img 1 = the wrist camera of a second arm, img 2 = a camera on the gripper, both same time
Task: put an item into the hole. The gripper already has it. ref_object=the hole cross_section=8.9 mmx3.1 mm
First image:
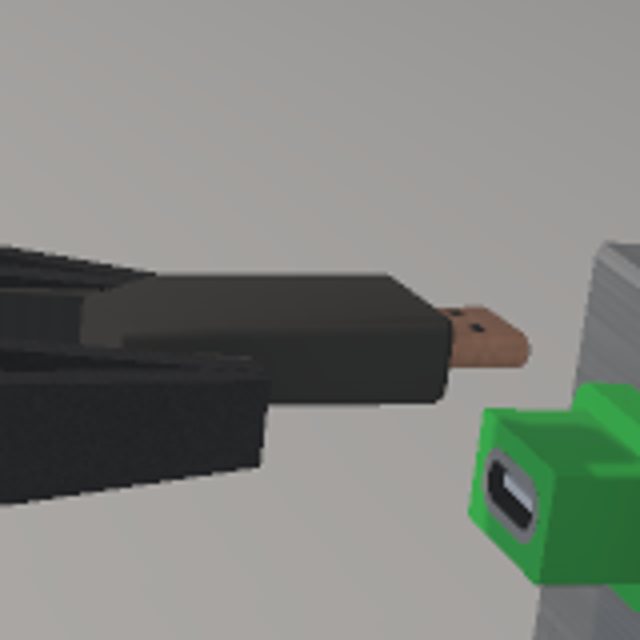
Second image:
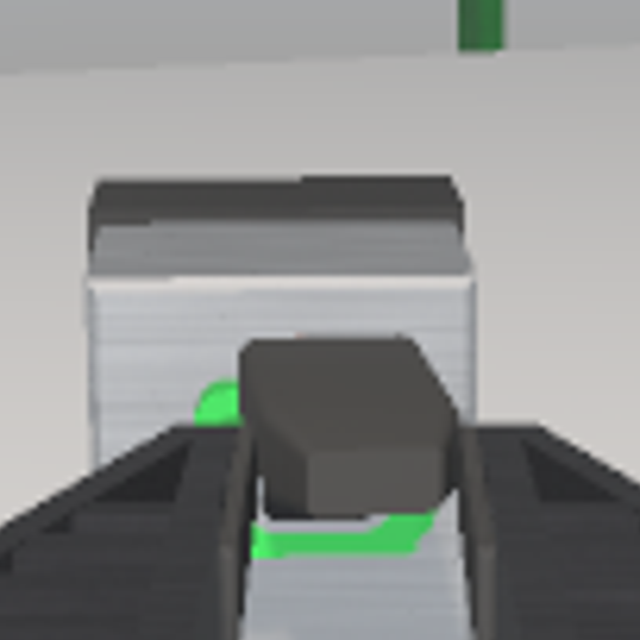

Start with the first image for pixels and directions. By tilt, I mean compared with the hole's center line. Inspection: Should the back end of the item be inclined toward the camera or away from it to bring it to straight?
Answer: The back end should be inclined 5° away from the camera.
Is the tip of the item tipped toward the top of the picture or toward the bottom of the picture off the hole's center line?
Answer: Up
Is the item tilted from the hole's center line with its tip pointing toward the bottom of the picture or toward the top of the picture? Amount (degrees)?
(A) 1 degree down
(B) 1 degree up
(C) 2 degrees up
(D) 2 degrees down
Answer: C
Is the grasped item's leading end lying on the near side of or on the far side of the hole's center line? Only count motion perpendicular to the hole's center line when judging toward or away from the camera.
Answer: Near side
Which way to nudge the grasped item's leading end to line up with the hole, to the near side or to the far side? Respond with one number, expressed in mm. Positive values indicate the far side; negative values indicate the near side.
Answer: 3.6
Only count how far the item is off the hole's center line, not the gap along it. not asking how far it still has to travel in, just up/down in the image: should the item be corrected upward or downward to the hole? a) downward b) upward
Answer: a
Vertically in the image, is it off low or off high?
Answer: High
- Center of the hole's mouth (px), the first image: (510, 495)
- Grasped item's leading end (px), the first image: (505, 336)
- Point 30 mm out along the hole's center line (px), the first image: (111, 493)
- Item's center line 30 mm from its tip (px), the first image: (106, 340)
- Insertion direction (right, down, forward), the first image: [0.96, -0.02, 0.29]
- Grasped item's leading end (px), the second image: (316, 352)
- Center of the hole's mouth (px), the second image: (319, 500)
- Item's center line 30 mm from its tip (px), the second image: (374, 480)
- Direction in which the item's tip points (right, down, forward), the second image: [-0.13, -0.28, 0.95]
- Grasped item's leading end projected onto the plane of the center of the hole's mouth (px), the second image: (315, 345)
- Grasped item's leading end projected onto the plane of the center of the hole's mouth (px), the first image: (533, 337)
